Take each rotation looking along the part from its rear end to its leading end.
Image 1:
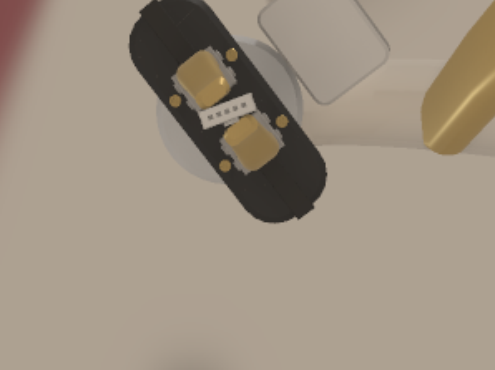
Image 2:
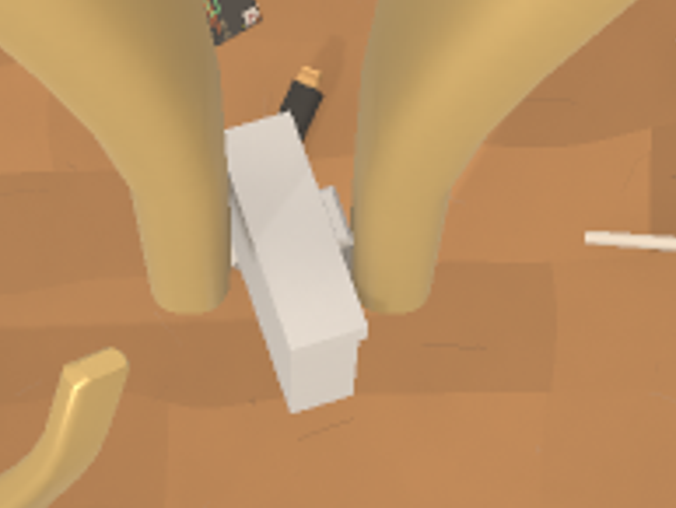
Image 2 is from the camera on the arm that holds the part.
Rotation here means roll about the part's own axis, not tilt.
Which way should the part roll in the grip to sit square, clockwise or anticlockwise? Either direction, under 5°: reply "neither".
Clockwise
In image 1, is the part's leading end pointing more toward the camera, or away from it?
Toward
